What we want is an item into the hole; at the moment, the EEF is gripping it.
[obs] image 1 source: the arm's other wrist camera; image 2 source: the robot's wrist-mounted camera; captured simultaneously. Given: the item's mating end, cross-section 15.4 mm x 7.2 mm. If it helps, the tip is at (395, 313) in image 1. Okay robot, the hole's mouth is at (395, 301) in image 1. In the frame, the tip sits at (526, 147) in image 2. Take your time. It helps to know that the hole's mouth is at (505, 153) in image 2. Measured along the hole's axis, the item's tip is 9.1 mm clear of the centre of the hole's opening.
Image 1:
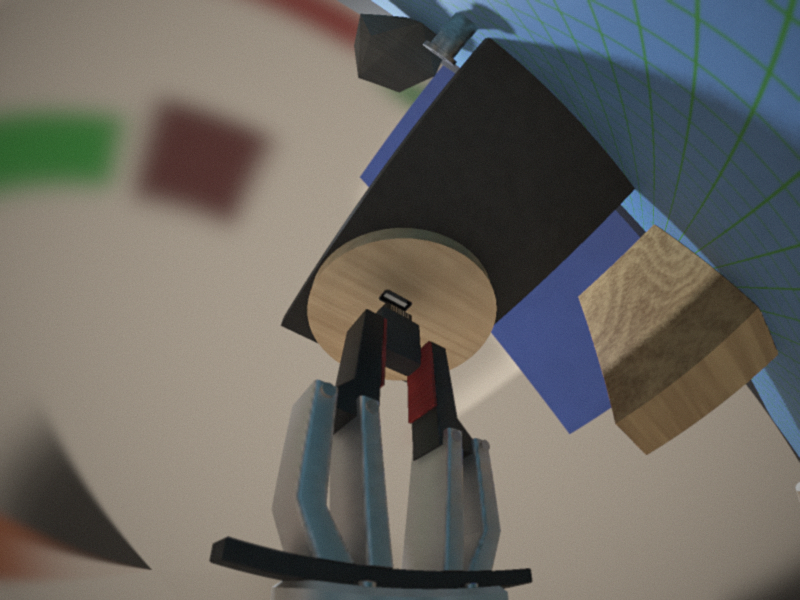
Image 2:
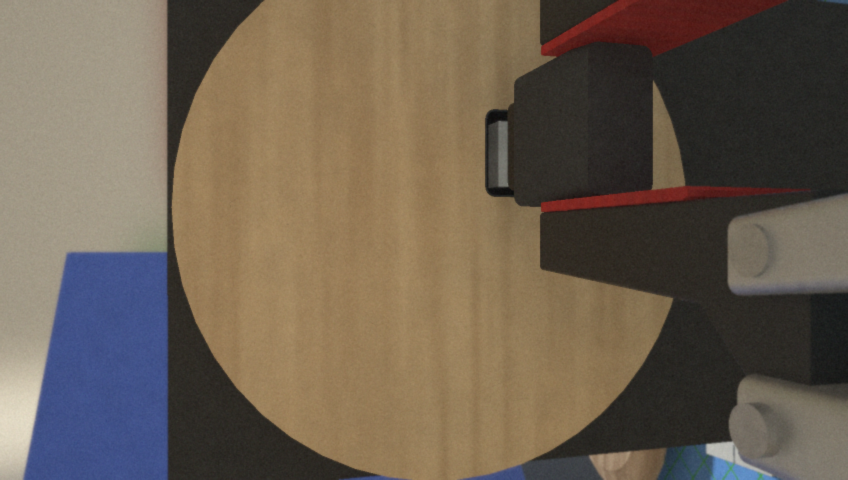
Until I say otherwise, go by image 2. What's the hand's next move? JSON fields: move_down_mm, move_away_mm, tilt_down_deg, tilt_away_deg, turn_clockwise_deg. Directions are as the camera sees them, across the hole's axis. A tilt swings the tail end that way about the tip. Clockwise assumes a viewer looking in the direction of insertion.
{"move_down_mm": 0.0, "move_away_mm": 0.0, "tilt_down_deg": 0, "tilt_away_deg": 0, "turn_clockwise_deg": 0}
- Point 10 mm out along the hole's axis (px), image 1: (395, 314)
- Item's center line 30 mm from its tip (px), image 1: (395, 361)
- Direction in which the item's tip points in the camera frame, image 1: [0.00, -0.63, 0.78]
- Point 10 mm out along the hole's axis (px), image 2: (528, 146)
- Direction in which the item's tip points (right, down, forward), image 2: [-0.28, 0.00, 0.96]
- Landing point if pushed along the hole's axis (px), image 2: (505, 153)
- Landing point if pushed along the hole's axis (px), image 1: (395, 301)
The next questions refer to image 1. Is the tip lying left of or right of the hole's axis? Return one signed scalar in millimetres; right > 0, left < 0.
0.0
